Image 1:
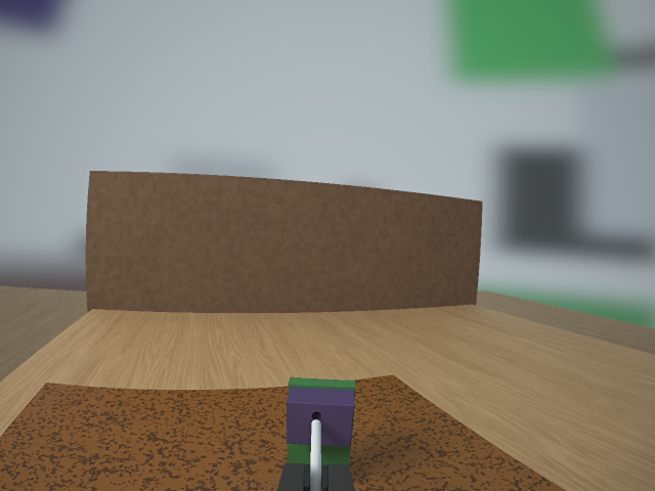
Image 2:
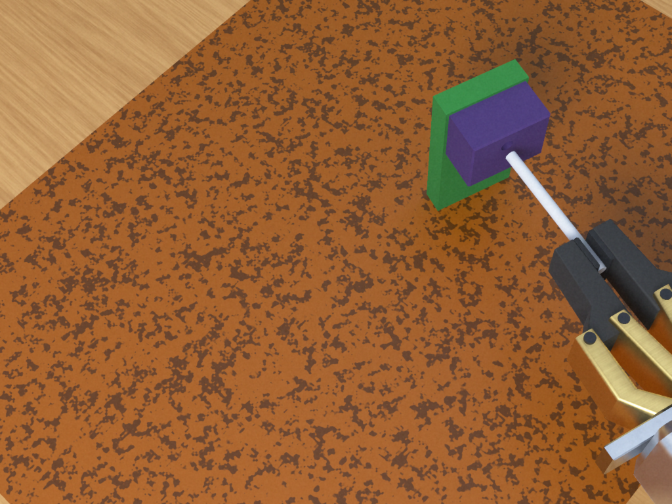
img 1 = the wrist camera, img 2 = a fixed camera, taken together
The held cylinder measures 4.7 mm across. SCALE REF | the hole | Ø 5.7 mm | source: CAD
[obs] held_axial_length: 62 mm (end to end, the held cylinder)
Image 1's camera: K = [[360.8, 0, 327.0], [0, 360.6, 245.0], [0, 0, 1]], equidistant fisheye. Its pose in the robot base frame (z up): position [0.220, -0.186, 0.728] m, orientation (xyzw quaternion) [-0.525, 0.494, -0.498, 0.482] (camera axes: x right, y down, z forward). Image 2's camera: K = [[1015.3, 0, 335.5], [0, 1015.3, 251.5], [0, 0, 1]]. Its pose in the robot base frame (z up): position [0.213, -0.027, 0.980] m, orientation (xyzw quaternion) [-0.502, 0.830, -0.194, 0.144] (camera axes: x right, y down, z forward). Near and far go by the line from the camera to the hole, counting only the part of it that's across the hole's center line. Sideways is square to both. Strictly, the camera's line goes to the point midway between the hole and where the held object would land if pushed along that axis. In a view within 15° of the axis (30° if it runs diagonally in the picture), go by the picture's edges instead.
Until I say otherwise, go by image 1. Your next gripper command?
Tilt the held cylinder's back end 2 degrees left, pivoting on its leading end. Shift the held cylinder 2.8 mm closer to the camera. Then guide it straight in.
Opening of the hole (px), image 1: (316,416)
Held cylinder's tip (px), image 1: (316,423)
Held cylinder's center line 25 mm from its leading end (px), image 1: (315,448)
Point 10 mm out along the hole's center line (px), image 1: (315,425)
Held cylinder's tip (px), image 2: (510,155)
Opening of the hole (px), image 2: (507,145)
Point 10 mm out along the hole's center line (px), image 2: (520,163)
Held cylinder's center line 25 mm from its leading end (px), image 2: (545,200)
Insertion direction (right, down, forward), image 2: [-0.45, -0.78, 0.43]
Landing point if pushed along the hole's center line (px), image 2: (506,149)
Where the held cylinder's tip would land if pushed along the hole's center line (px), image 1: (316,420)
